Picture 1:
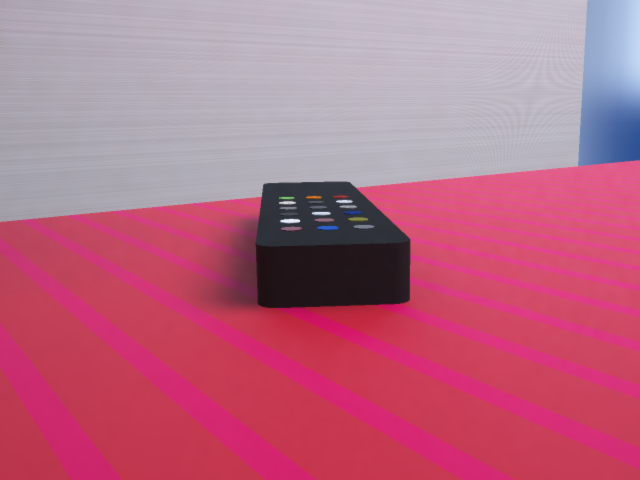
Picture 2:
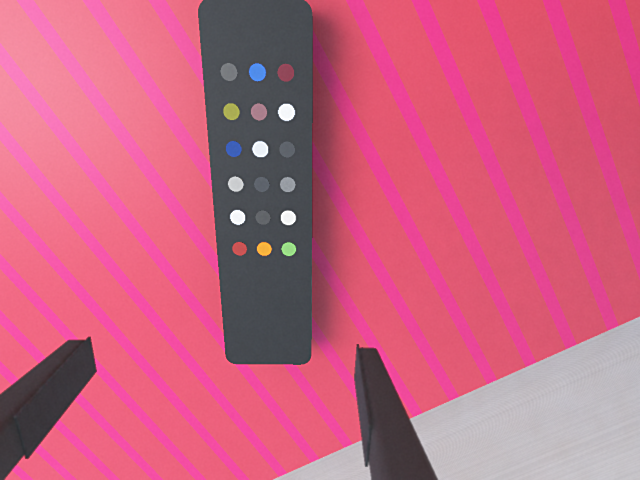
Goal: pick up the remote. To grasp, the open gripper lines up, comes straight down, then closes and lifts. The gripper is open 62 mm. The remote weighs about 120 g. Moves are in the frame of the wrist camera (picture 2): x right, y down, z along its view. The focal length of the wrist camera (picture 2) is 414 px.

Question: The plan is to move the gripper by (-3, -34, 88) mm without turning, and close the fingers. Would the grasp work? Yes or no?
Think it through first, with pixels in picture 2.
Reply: Open fingertips: (194, 225) and (332, 229)
Their height above the table: 30 mm
Way in: clear.
Between the pads: nothing. They close 11 mm short of it.
Answer: No

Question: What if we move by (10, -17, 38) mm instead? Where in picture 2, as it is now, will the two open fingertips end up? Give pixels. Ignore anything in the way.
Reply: (186, 270) and (375, 276)
